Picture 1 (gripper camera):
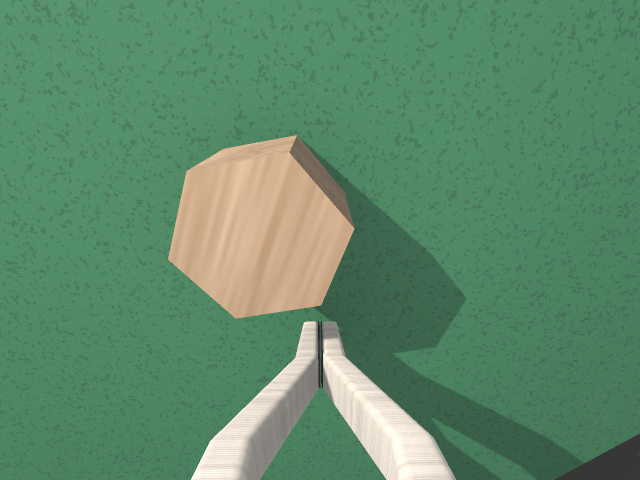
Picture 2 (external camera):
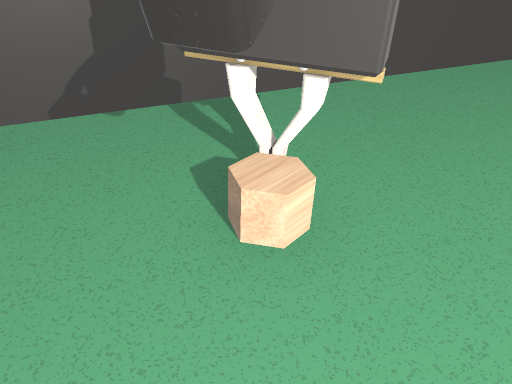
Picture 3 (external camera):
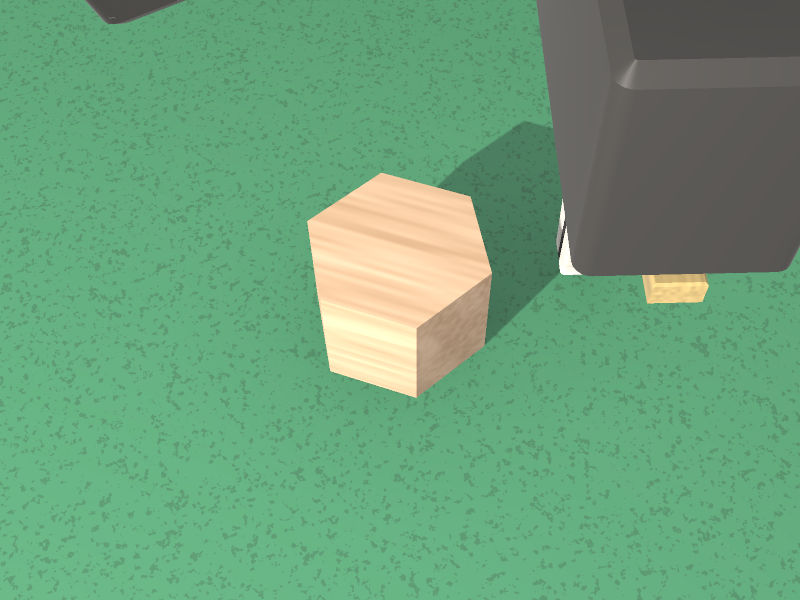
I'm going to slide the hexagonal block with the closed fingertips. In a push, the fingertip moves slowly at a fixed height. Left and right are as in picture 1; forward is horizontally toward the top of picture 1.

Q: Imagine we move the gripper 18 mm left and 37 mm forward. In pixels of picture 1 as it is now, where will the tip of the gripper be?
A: (261, 245)

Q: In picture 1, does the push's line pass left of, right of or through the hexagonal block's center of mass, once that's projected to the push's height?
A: Left of it

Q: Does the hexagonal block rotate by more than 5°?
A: Yes.

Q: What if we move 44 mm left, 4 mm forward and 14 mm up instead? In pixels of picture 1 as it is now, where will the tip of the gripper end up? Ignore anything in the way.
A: (179, 359)

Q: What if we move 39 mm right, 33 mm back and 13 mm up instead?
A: (428, 435)

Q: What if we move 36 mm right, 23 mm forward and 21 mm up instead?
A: (453, 321)
